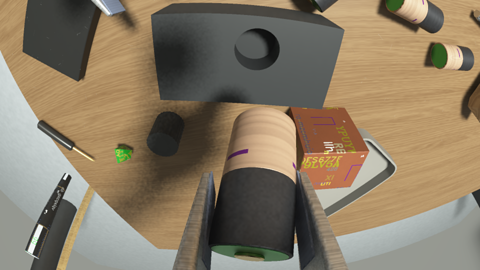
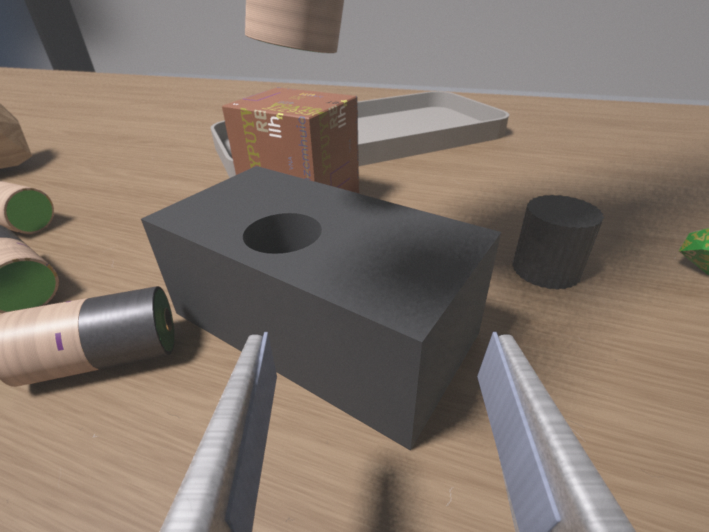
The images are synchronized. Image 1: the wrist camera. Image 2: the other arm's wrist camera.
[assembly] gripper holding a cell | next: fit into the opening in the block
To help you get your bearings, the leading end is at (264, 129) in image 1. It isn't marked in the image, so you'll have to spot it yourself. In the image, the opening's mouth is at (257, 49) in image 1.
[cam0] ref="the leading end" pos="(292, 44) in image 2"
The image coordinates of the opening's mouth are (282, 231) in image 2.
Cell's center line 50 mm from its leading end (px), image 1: (249, 254)
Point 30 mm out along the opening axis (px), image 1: (261, 71)
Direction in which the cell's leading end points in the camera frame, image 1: [0.14, -0.76, 0.64]
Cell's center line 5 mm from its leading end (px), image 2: (293, 24)
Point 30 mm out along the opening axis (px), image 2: (269, 143)
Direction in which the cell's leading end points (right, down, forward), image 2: [-0.18, 0.83, 0.53]
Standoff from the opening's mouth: 54 mm
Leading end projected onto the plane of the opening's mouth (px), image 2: (308, 212)
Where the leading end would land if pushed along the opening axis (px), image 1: (256, 73)
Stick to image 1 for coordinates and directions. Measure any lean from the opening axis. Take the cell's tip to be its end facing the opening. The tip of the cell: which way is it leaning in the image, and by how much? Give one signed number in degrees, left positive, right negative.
-10°
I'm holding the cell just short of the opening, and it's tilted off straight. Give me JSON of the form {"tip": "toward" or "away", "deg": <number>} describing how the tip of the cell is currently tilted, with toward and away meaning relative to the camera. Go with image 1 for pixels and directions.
{"tip": "toward", "deg": 7}
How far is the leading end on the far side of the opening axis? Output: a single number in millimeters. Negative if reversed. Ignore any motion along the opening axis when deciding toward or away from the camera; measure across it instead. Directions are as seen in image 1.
15
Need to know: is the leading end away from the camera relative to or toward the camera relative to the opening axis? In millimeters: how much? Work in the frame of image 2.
Away, 12 mm
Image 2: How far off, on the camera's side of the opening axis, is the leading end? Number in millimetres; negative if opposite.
-12
